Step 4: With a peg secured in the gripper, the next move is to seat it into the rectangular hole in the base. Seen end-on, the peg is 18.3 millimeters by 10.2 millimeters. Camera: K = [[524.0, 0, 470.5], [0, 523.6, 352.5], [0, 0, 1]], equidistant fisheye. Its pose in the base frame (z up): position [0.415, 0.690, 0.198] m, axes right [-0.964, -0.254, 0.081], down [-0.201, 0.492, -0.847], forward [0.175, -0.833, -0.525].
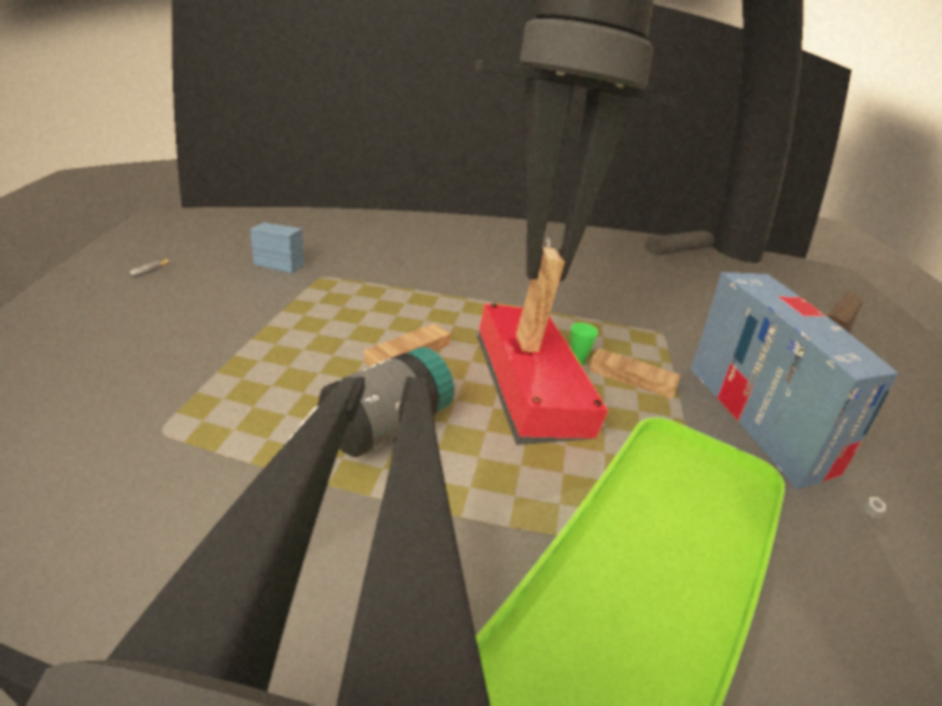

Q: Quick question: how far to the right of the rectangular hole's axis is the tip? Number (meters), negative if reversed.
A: 0.0033
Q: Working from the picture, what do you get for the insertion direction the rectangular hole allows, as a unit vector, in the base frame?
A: [0.12, 0.05, -0.99]
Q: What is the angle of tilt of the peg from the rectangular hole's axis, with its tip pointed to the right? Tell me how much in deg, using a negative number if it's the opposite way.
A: 1
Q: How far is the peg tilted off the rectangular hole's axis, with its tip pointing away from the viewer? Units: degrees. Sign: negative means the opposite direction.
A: 3
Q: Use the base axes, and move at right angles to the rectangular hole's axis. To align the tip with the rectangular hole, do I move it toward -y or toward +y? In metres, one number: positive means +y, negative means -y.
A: 0.0000
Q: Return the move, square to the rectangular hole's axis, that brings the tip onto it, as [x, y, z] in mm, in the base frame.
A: [3.3, 0.0, 0.4]
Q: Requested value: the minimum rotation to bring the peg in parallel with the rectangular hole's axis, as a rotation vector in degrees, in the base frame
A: [3, -1, 0]
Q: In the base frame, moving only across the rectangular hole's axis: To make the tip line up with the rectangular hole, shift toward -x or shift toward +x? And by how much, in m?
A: 0.0033 m +x
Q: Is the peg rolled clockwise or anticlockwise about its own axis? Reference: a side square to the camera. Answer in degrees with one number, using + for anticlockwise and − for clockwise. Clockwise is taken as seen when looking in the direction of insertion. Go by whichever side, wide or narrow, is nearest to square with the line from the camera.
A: 23
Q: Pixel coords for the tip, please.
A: (526, 344)
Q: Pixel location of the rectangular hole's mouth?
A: (520, 346)
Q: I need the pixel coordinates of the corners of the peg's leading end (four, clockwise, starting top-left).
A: (517, 337), (529, 338), (536, 352), (523, 351)
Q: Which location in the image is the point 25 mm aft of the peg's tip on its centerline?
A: (536, 311)
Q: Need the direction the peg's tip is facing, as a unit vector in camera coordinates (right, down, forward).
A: [-0.18, 0.83, 0.53]
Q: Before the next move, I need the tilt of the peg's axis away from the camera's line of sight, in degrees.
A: 60
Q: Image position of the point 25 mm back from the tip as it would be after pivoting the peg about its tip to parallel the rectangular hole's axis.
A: (536, 310)
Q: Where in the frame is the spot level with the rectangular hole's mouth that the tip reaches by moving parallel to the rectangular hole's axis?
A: (525, 348)
